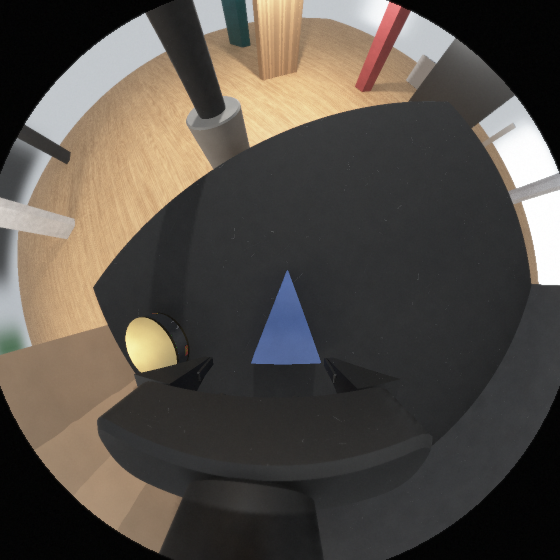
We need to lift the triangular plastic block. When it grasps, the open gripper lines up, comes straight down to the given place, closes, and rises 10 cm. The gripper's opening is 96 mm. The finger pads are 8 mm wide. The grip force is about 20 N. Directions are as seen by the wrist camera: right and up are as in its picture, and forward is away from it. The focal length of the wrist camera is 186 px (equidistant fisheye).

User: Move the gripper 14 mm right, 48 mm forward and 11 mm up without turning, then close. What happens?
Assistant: It's held firmly, and lifts cleanly.

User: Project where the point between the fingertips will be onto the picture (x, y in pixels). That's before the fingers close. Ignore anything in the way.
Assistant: (283, 335)

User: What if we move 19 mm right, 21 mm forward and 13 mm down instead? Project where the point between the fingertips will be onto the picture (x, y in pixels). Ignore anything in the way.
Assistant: (288, 366)

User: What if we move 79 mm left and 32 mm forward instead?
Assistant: (196, 345)

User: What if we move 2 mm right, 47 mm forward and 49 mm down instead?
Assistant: (272, 383)

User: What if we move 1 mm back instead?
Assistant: (267, 364)

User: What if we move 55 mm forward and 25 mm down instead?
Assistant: (270, 362)

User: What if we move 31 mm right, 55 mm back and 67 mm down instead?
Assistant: (307, 463)

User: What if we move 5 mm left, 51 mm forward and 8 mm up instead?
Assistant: (265, 337)

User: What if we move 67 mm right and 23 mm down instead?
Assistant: (342, 382)
